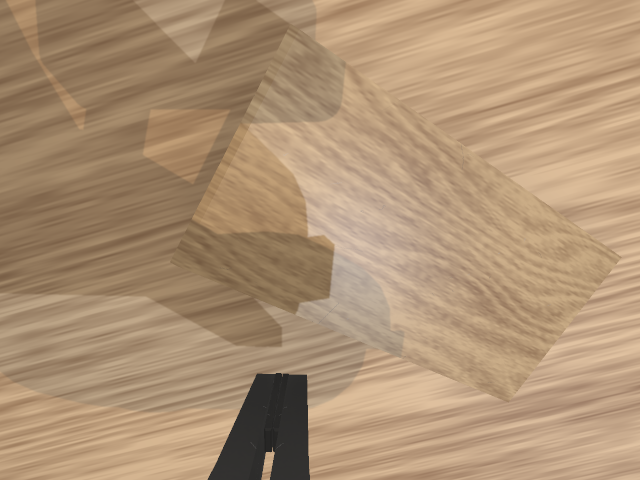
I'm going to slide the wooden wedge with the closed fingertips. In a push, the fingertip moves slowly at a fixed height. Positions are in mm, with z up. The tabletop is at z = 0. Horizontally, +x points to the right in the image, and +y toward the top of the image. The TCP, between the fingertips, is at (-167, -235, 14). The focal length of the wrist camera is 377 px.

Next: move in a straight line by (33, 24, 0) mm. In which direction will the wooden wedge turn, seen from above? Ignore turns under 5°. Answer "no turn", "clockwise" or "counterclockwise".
counterclockwise

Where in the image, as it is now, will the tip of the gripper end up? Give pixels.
(397, 304)

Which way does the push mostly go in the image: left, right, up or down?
right

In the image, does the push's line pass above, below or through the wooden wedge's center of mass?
Below it

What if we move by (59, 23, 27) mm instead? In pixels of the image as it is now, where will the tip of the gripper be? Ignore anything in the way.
(549, 361)
